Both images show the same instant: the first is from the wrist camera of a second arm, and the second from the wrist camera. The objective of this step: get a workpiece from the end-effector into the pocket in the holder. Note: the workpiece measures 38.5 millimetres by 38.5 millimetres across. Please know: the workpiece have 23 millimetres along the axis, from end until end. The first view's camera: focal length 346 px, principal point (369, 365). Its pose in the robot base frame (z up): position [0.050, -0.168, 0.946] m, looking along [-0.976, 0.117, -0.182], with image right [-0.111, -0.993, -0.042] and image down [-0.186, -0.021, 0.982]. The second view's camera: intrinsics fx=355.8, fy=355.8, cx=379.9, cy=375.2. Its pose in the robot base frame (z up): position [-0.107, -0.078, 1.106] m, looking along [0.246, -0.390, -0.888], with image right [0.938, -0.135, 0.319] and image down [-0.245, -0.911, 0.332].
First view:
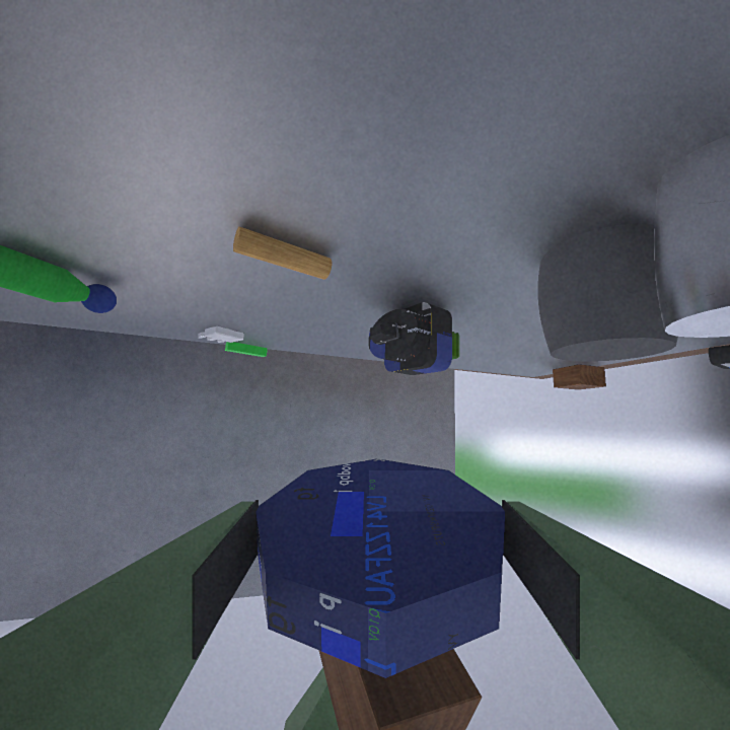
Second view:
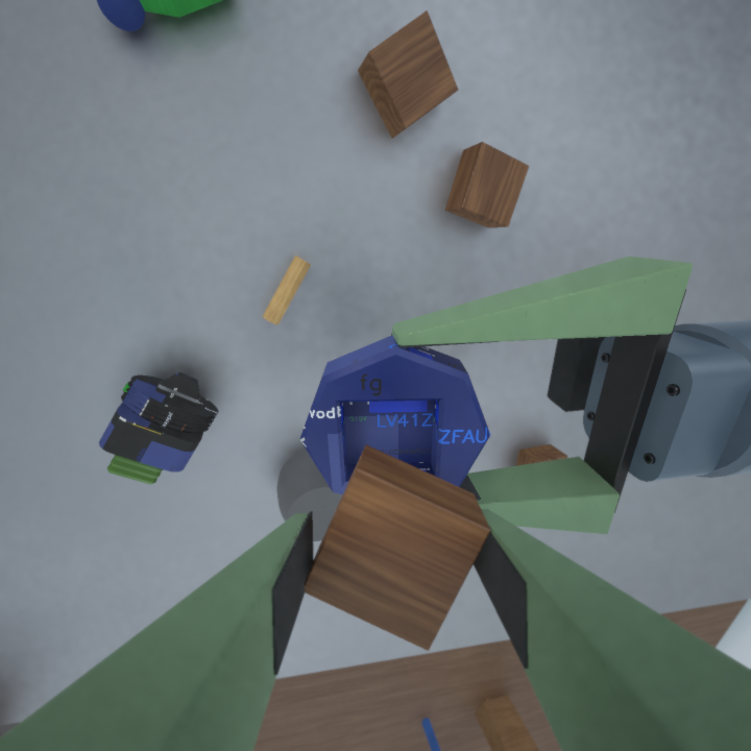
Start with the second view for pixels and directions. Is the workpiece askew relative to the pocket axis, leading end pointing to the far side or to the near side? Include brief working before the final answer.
Leading end at (395, 519)
20 mm back along its center line: (393, 554)
If it were straight, that would be at (398, 574)
The difference has a component of 16.1 px to the near side
At about 2.53 px/mm, that's 16.1 / 2.53 = 6.4 mm
Its rear end leans asin(6.4 / 20) = 19° that way, so its leading end points to the far side
Final answer: far side
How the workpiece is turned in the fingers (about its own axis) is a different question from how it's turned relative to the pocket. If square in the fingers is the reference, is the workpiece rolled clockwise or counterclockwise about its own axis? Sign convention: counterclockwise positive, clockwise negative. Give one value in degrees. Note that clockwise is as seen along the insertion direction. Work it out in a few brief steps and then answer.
Across its leading end, its midline runs from (343, 495) to (446, 543)
Square in the fingers, that would run from (339, 518) to (452, 520)
So it's rolled about 25° clockwise
Final answer: -25
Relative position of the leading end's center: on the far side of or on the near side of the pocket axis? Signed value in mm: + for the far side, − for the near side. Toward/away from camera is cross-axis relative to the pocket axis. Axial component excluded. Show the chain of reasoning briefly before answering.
The second view: leading end at (395, 519), pocket at (390, 445)
The first view: leading end at (404, 645), pocket at (386, 553)
Let g be the gap along the axis, d the offset away from the second view's camera, and s the offset to the right in the second view
s ≈ 0.0 mm
In the second view it looks 24.3 mm out along the axis: 0.57 g + 0.82 d = 24.3
In the first view it looks 27.3 mm out along the axis: 0.81 g + 0.59 s = 27.3
Solving: g = 33.7 mm, d = 6.2 mm
Final answer: +6.2
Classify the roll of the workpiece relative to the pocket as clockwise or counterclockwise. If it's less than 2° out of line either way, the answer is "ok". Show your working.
Across its leading end, its midline runs from (343, 495) to (446, 543)
Matched to the pocket, that would run from (339, 518) to (452, 520)
So it's rolled about 25° clockwise
Final answer: clockwise
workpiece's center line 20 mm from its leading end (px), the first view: (385, 689)
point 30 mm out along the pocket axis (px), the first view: (386, 634)
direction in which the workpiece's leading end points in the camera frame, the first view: [0.31, -0.93, -0.19]
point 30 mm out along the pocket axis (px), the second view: (393, 496)
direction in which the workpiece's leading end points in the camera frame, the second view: [0.06, -0.09, 0.99]
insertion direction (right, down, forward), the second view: [-0.01, -0.40, 0.92]
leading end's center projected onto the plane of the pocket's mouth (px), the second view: (391, 457)
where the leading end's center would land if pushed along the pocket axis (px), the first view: (406, 554)
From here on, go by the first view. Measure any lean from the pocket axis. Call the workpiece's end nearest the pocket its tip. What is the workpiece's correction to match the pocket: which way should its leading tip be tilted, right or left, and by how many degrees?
Left, 19 degrees
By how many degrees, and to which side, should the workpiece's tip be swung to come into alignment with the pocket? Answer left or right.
19 degrees, left
